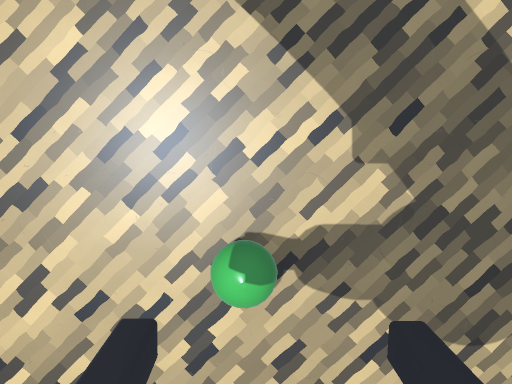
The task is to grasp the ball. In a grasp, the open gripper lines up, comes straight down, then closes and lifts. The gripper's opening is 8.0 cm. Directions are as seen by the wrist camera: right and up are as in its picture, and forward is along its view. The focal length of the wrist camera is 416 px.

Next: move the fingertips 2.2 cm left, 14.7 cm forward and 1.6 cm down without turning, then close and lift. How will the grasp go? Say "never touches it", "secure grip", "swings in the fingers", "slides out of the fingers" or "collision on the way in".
secure grip

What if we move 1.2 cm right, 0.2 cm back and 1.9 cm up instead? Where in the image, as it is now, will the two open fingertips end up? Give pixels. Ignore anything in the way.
[192, 284] and [425, 287]

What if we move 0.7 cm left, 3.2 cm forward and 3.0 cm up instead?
[158, 241] and [346, 243]
